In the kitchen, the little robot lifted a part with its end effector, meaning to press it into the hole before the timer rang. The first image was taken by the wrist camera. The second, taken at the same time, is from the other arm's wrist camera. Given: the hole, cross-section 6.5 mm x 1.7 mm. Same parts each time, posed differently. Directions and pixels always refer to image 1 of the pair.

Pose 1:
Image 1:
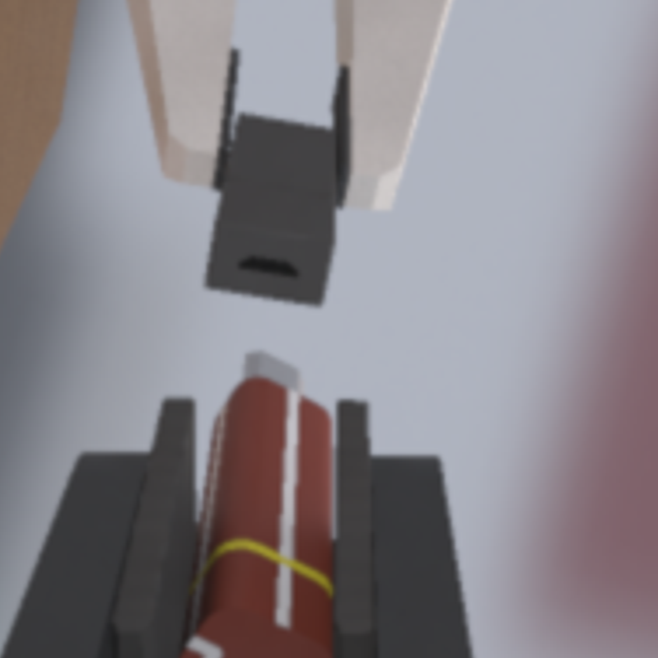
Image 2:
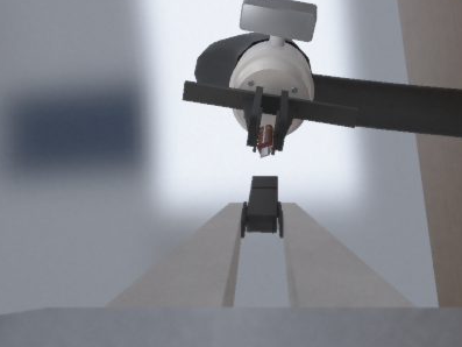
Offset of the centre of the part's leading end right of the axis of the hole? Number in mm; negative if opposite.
1.7
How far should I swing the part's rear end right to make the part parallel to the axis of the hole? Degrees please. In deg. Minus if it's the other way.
0
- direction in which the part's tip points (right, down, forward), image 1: [-0.02, -0.33, 0.94]

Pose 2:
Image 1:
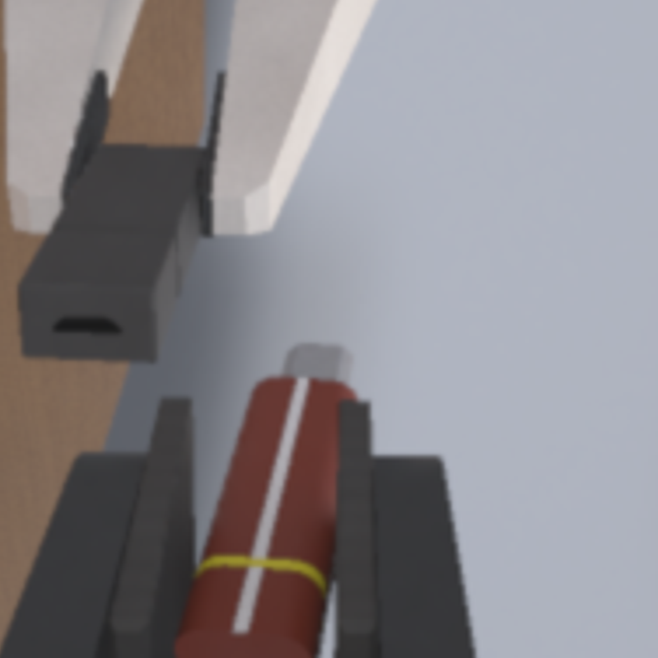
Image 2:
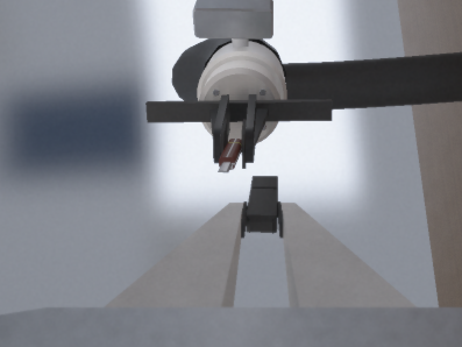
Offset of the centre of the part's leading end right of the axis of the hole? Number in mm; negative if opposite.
20.4
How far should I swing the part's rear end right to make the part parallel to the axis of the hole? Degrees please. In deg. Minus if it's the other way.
3
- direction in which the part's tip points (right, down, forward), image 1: [0.09, -0.38, 0.92]

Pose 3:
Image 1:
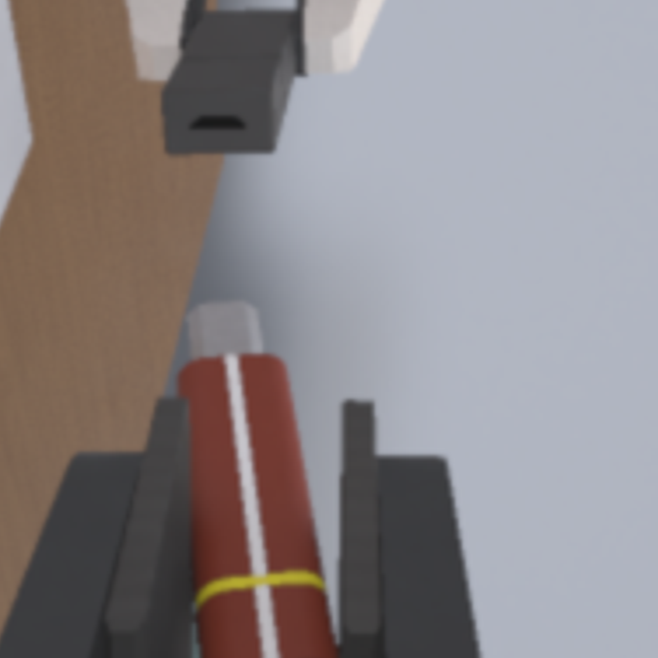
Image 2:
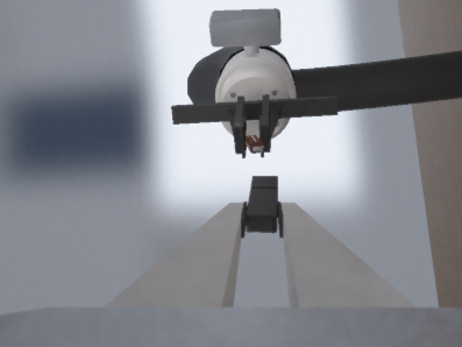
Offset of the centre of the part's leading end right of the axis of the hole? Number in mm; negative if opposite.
6.0
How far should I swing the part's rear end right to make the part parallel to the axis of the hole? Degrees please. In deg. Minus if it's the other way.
-14
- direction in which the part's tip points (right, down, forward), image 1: [-0.16, -0.53, 0.84]

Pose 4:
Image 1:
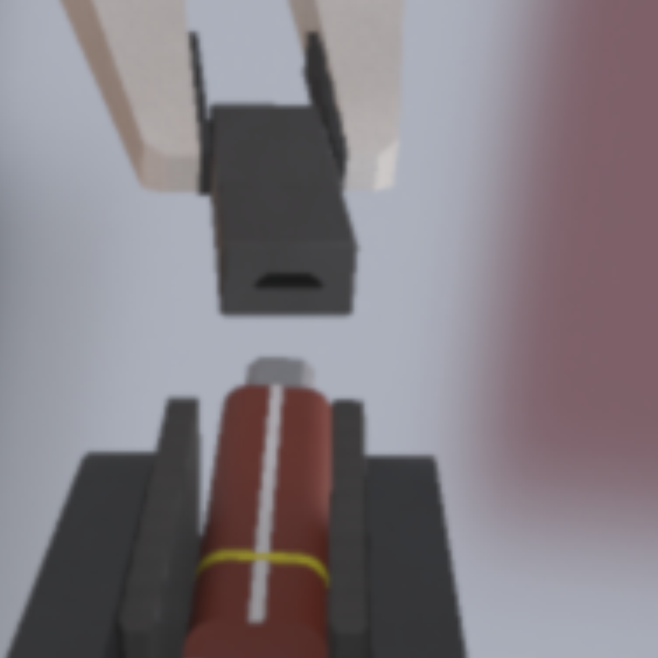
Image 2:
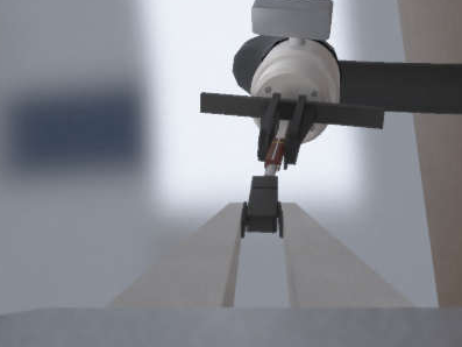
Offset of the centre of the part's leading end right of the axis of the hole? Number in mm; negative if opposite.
-1.8
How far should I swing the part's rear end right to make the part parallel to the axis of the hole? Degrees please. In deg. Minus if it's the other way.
6
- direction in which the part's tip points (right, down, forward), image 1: [-0.01, -0.34, 0.94]

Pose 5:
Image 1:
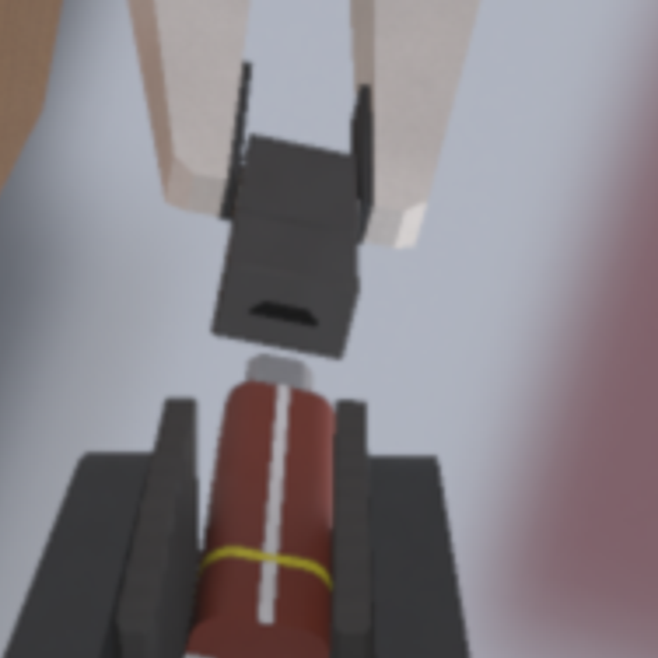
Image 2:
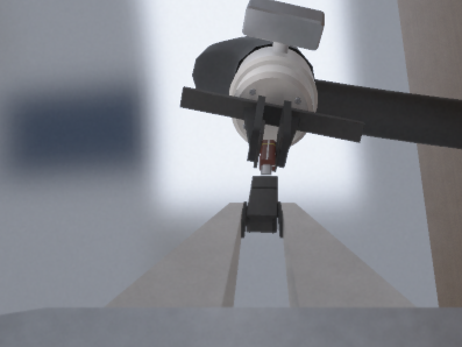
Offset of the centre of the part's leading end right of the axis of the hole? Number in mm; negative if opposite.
0.1
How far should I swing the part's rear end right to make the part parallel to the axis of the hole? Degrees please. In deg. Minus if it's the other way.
0
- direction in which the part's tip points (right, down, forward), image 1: [-0.01, -0.34, 0.94]
